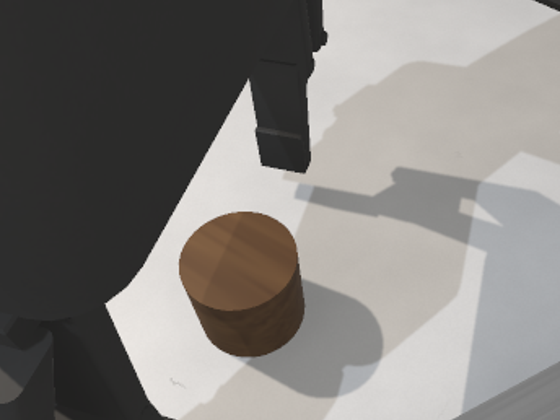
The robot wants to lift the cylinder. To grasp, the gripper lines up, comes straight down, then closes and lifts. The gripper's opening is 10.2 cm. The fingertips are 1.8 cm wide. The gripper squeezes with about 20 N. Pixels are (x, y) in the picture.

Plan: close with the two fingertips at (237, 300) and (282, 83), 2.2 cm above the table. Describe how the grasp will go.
A finger hits the cylinder on the way in.
